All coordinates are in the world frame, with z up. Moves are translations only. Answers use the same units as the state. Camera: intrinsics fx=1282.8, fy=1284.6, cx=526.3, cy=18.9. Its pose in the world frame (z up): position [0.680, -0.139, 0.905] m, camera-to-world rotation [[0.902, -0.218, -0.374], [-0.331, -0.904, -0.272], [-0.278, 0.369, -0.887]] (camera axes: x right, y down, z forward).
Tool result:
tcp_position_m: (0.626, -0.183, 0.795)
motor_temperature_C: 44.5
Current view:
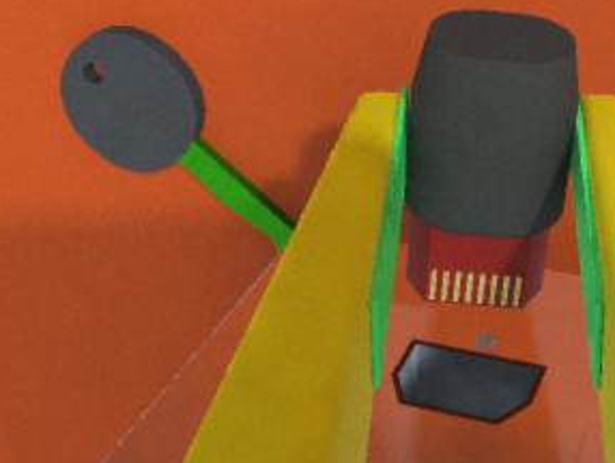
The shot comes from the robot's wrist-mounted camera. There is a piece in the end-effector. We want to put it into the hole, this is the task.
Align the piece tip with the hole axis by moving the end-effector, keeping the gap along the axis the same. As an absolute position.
(0.625, -0.183, 0.795)
